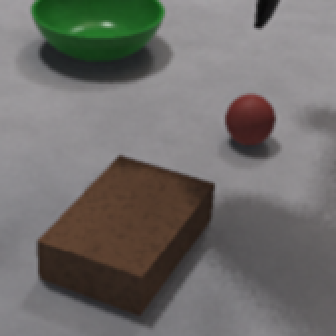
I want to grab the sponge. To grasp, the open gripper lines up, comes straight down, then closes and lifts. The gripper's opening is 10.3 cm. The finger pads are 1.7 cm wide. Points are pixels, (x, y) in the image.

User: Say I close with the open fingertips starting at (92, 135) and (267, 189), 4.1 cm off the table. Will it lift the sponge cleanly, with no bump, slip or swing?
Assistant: No
